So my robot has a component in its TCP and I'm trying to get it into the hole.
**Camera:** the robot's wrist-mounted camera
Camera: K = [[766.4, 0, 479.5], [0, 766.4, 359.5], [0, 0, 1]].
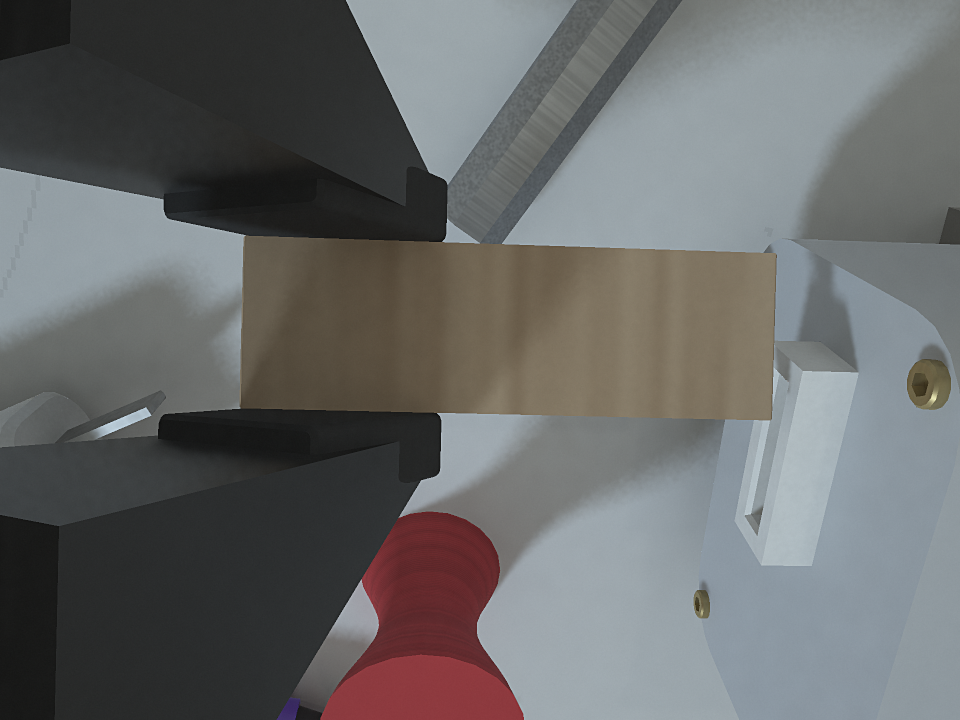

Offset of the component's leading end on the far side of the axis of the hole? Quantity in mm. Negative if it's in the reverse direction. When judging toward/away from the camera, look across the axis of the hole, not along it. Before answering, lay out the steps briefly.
Tip at [770, 337], hole at [765, 453]
Gap along the axis ≈ 2.4 mm
Pushed straight in, it lands at [790, 337]
Its miss has a component of 24.6 px towards the camera
Scale that way ≈ 3.68 px/mm
Offset = 24.6 / 3.68 = 6.7 mm
Final answer: -6.7

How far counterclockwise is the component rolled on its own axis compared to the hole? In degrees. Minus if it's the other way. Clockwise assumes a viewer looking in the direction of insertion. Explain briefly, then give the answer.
Across its tip, its midline runs from [767, 419] to [772, 254]
Matched to the hole, that would run from [755, 411] to [785, 256]
So it's rolled about 21° counterclockwise
Final answer: 21
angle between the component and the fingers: 61 degrees
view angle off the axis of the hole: 67 degrees
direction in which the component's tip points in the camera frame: [1.00, 0.03, 0.05]
